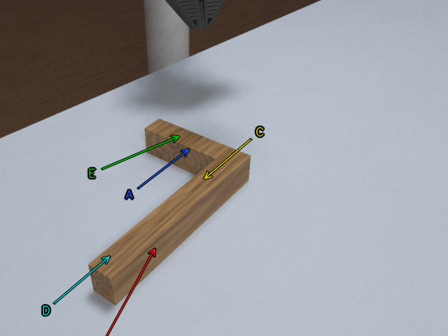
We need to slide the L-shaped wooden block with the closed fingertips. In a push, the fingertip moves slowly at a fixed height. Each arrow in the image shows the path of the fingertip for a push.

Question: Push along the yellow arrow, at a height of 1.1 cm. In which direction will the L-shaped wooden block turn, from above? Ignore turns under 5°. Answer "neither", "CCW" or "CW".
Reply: neither
